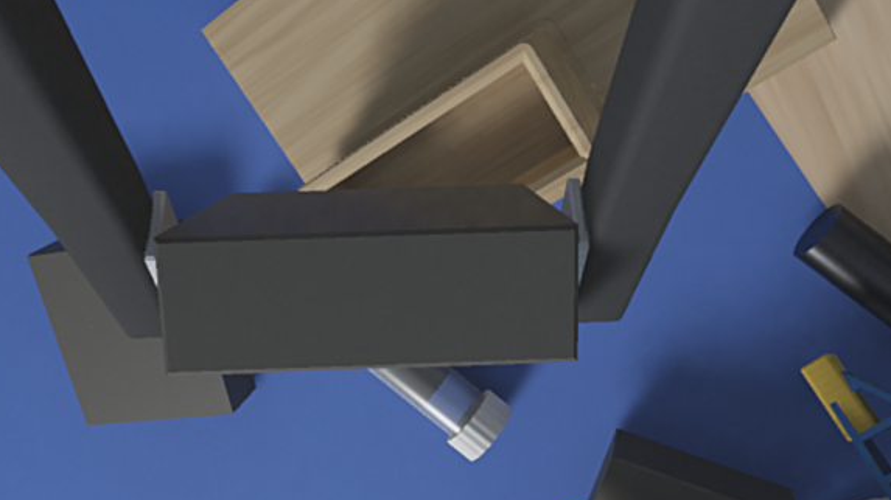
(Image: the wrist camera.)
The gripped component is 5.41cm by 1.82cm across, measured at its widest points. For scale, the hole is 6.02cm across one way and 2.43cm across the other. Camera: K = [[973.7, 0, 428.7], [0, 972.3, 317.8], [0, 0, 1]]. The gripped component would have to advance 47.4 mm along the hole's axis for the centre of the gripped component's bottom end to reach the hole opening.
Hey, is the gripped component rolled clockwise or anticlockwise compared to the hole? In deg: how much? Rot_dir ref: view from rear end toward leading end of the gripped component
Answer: Clockwise, 31.6°
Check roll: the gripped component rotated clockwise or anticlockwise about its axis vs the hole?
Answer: Clockwise
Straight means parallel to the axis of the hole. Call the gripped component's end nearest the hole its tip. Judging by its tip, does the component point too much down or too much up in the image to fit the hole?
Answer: down
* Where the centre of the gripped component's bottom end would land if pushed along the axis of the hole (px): [438, 176]
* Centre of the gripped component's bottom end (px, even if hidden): [379, 236]
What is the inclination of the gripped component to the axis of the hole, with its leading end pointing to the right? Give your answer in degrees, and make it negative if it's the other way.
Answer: -15.5
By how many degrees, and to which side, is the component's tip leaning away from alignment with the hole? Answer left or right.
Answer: 15.5 degrees, left
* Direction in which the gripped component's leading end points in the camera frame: [-0.03, -0.22, 0.97]
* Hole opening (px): [440, 178]
